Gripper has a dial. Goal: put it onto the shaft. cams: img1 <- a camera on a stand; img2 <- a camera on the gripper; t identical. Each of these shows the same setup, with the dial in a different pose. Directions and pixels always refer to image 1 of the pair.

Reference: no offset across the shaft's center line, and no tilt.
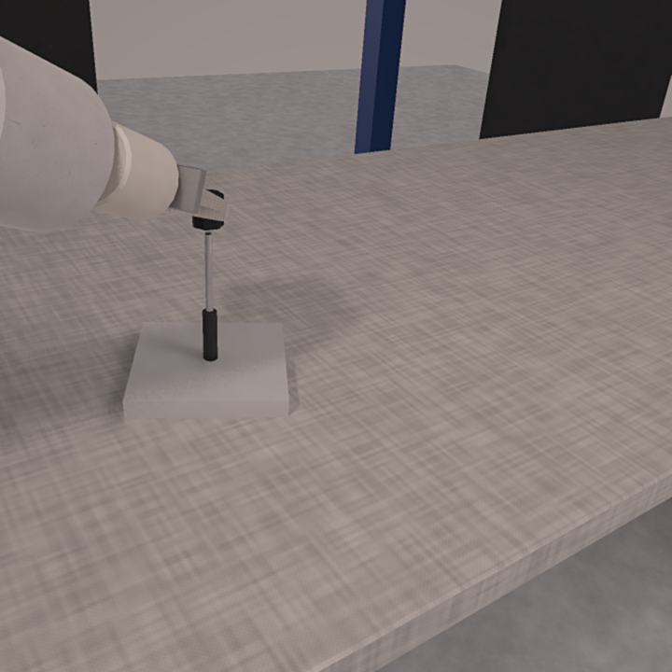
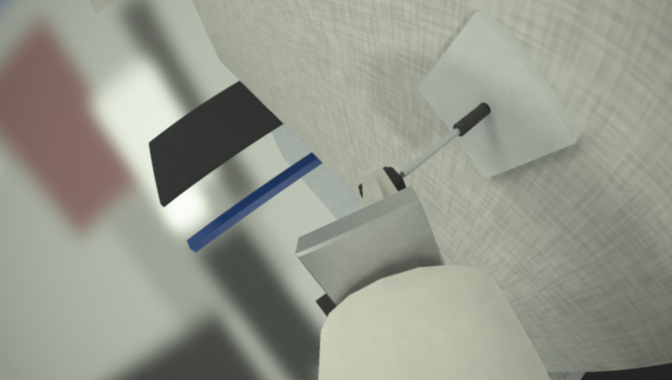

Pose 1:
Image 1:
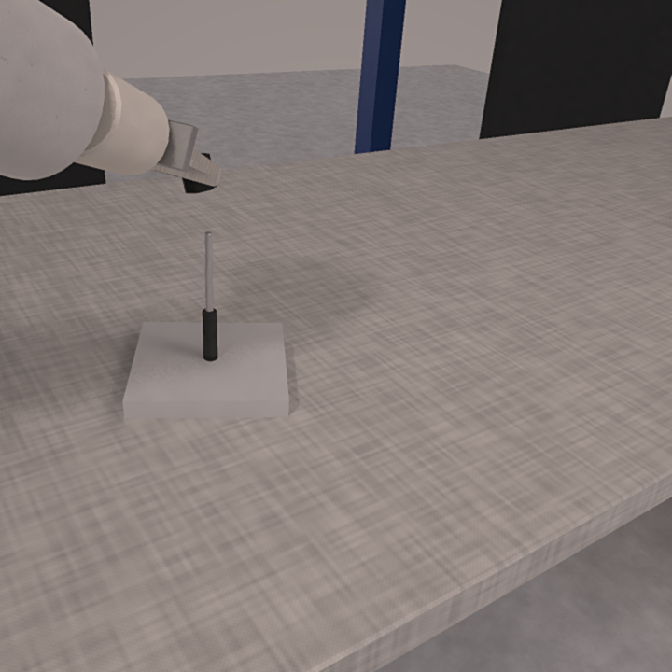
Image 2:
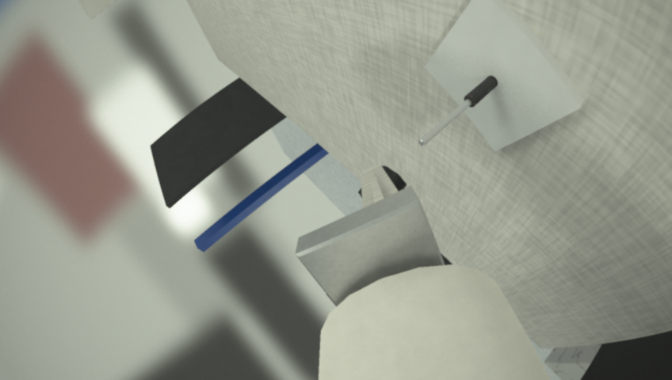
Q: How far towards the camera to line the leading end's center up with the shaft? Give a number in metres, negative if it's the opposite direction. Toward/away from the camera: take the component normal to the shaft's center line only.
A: 0.0022

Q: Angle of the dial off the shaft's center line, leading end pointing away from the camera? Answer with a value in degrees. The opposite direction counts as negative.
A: -6
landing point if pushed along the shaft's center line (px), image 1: [201, 231]
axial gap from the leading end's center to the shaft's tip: 0.0297 m

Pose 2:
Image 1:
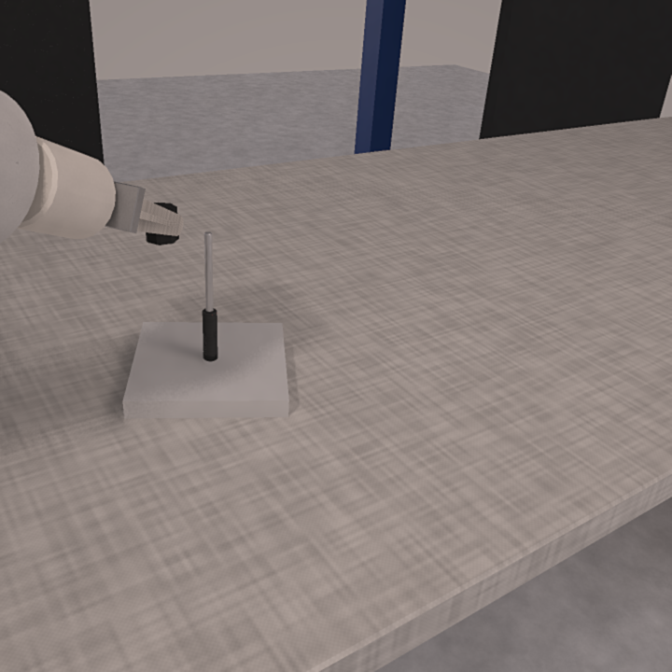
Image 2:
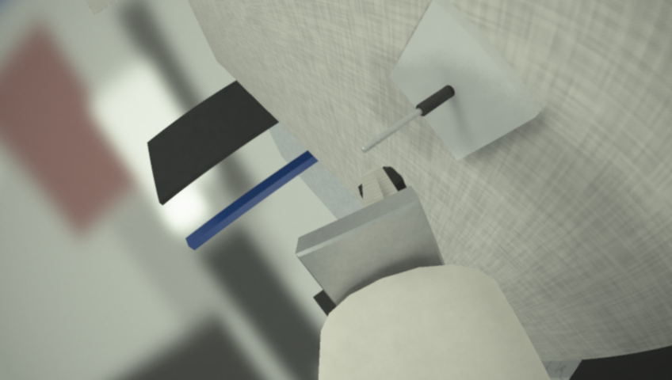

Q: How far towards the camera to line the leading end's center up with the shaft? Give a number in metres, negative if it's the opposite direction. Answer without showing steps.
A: -0.0135

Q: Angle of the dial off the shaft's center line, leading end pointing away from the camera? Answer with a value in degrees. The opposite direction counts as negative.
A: 0
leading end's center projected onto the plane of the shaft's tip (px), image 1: [162, 240]
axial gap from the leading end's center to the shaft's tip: 0.0011 m
